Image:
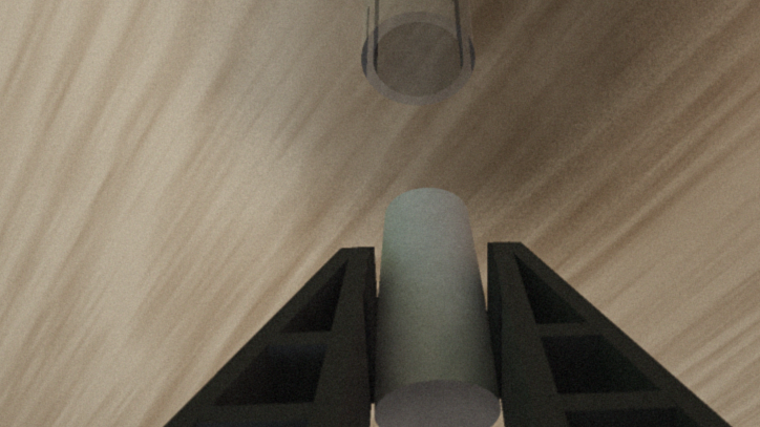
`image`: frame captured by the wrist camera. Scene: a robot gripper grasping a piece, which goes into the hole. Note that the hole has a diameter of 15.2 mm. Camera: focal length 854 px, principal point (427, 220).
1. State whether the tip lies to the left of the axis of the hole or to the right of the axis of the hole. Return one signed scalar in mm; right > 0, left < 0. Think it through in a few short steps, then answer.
Tip at (426, 216), hole at (418, 60)
Gap along the axis ≈ 29.4 mm
Pushed straight in, it lands at (422, 94)
Its miss has a component of 3.4 px right
Scale that way ≈ 5.85 px/mm
Offset = 3.4 / 5.85 = 0.6 mm
Answer: 0.6

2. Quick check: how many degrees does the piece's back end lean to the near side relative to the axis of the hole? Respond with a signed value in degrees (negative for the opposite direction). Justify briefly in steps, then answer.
Tip at (426, 216)
30 mm back along its center line: (436, 391)
If it were straight, that would be at (431, 388)
The difference has a component of 2.4 px to the far side
At about 4.28 px/mm, that's 2.4 / 4.28 = 0.6 mm
Its back end leans asin(0.6 / 30) = 1° that way, so its tip points to the near side
Answer: -1

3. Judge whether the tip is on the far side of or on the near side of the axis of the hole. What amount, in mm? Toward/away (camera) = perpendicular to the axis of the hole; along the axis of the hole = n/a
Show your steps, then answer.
Tip at (426, 216), hole at (418, 60)
Gap along the axis ≈ 29.4 mm
Pushed straight in, it lands at (422, 94)
Its miss has a component of 34.1 px to the far side
Scale that way ≈ 4.72 px/mm
Offset = 34.1 / 4.72 = 7.2 mm
Answer: 7.2 mm to the far side

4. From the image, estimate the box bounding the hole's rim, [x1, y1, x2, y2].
[373, 22, 463, 96]

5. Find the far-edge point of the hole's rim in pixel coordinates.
(419, 96)

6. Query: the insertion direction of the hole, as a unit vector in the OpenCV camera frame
[-0.02, -0.73, 0.69]

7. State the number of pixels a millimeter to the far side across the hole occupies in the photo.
4.9

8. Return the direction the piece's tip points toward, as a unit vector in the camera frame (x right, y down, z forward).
[-0.04, -0.74, 0.67]
